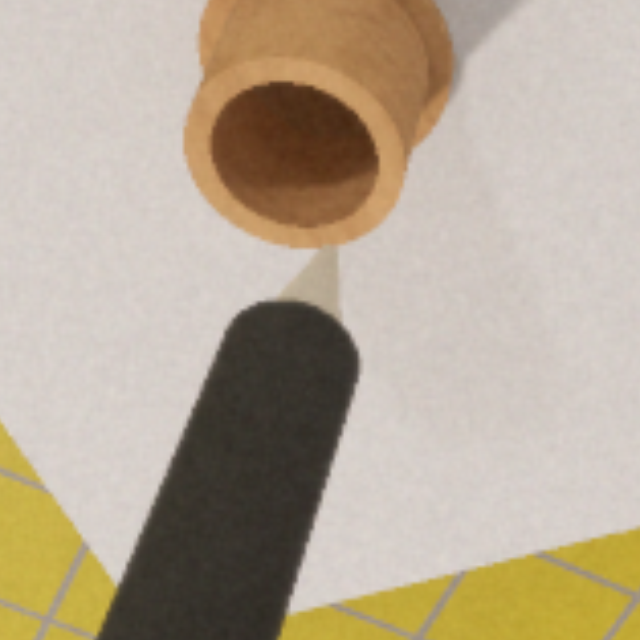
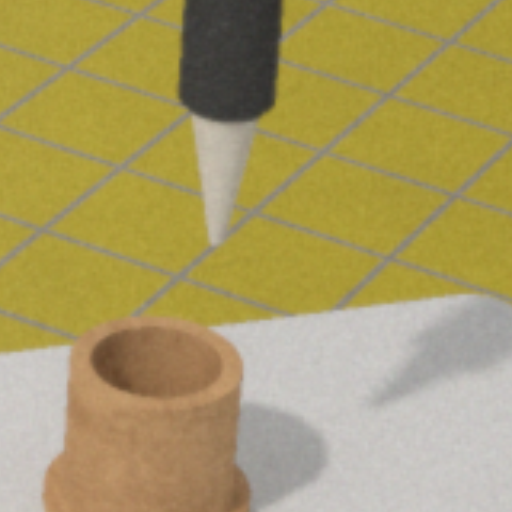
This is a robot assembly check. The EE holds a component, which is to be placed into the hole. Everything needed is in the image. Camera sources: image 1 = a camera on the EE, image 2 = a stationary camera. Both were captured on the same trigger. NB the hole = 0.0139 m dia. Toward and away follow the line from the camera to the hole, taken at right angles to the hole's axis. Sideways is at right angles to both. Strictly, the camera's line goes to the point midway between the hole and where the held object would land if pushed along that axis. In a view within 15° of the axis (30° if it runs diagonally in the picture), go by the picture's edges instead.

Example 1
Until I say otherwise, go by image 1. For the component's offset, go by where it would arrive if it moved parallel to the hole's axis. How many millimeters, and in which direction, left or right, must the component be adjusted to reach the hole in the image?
4.8 mm, left
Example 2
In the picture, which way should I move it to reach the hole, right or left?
left
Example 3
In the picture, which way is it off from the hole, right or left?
right
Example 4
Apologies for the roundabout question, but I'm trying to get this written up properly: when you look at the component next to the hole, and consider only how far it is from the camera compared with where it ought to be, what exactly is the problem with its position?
It's too close to the camera
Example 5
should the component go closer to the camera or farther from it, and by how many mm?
farther from the camera, 2.1 mm
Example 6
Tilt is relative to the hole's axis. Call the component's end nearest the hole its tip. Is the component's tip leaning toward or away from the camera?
It's leaning away from the camera.
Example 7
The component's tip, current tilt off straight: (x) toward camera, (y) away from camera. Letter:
y
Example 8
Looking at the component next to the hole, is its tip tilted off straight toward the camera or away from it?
Its tip is tilted off away from the camera.
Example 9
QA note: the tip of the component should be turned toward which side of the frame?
Left
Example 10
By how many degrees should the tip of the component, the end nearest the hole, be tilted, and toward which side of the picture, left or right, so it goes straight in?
2° to the left
